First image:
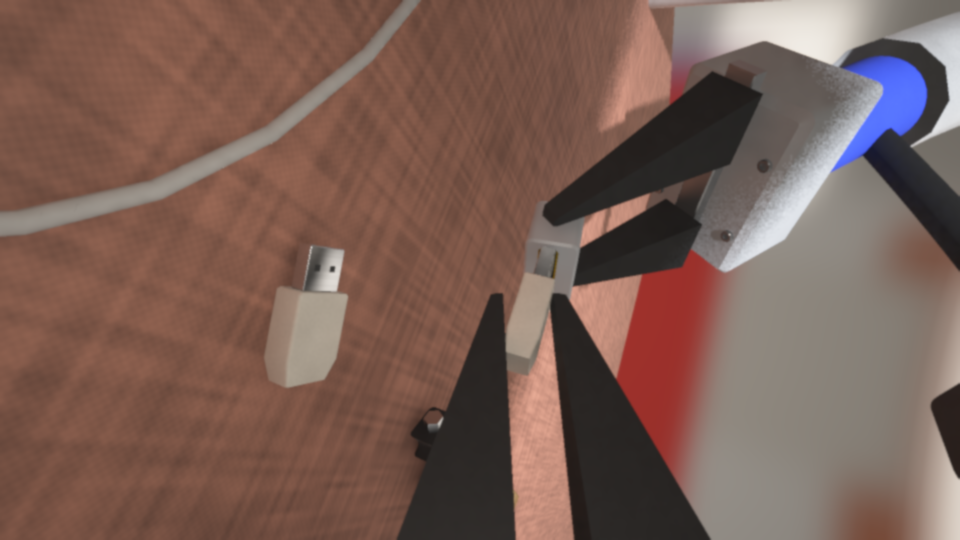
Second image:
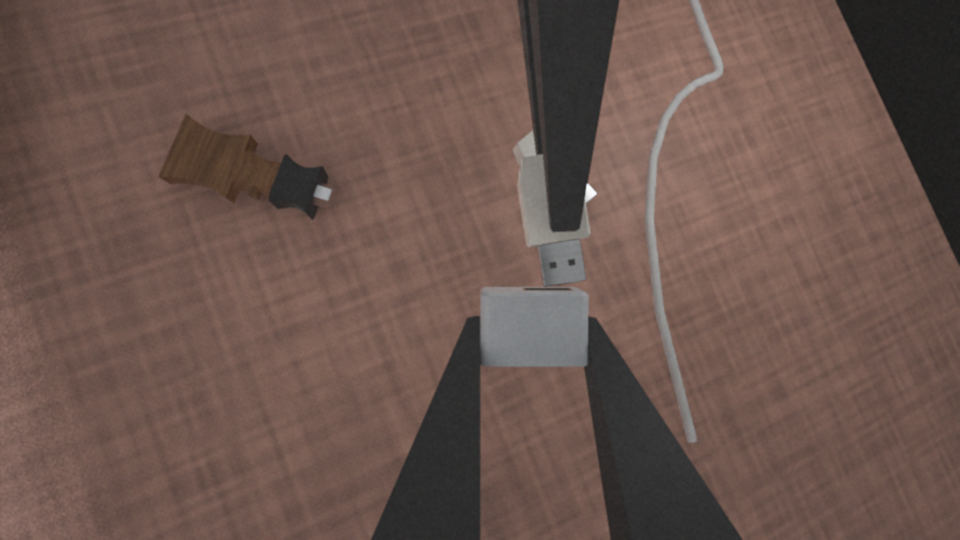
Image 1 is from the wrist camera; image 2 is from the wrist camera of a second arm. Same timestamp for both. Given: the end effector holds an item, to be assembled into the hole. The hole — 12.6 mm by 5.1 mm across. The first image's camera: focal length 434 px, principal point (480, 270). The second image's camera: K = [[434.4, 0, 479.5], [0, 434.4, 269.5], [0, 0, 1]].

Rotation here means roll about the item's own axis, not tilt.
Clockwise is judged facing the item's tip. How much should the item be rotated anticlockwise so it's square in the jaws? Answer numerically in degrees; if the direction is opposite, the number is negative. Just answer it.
3
